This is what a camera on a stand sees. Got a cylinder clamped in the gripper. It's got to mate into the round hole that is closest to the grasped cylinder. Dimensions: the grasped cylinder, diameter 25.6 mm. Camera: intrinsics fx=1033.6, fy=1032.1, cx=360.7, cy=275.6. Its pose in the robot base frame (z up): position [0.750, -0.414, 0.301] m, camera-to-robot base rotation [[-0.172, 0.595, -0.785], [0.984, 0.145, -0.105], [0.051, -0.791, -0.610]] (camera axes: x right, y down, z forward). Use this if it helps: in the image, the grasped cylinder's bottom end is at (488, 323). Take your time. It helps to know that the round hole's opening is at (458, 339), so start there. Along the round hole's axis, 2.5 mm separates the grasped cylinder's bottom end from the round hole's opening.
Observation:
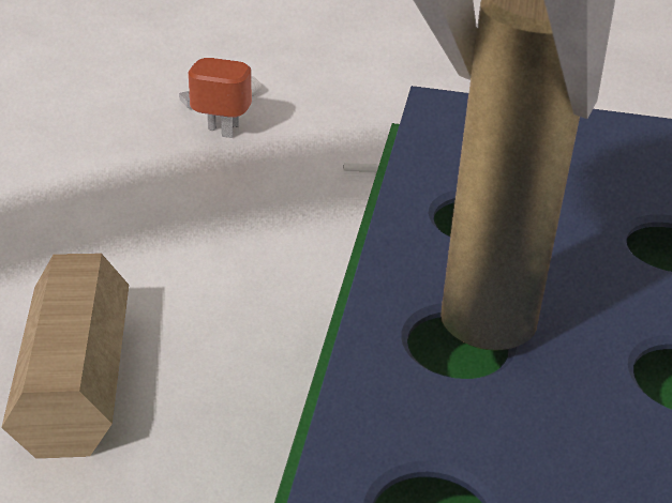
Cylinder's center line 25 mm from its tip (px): (500, 247)
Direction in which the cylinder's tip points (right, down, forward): [-0.05, 0.79, 0.61]
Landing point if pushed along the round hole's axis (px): (486, 330)

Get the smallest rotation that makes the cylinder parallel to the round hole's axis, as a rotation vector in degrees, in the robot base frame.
[0, 0, 0]

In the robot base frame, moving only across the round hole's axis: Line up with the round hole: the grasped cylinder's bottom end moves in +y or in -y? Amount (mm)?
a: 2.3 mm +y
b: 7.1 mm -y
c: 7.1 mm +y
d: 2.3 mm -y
b

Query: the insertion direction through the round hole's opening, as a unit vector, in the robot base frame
[0.00, 0.00, -1.00]

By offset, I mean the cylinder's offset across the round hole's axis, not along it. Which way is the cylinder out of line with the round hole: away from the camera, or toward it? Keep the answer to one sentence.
It is out of line away from the camera.

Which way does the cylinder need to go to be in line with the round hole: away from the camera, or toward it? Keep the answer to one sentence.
It needs to go toward the camera.

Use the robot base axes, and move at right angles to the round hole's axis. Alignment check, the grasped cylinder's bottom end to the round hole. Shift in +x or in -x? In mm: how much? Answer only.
5.2 mm +x
